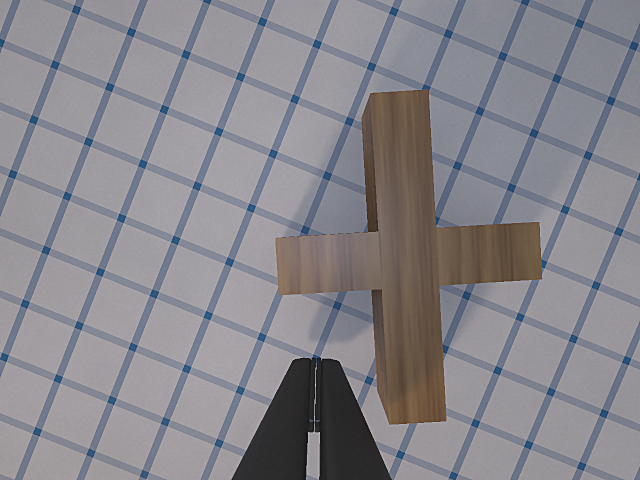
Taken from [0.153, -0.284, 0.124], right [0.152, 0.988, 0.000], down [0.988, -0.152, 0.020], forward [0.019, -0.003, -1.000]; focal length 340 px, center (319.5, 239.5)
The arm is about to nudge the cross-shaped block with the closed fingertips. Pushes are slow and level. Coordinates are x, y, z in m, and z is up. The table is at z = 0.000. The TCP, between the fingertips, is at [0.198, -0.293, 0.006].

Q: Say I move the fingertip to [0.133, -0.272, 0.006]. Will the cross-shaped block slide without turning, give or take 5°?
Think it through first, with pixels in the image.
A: The push goes from [316, 362] to [347, 171].
In the image, it goes mostly up.
The center of mass is at [400, 256]. Projected to the push's height, it's at [396, 255].
The push's line passes left of the center of mass.
Pushing up, left of the center of mass, turns it clockwise.
Answer: No

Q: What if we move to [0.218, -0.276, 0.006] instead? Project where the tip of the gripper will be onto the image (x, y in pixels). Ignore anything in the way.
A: [371, 412]
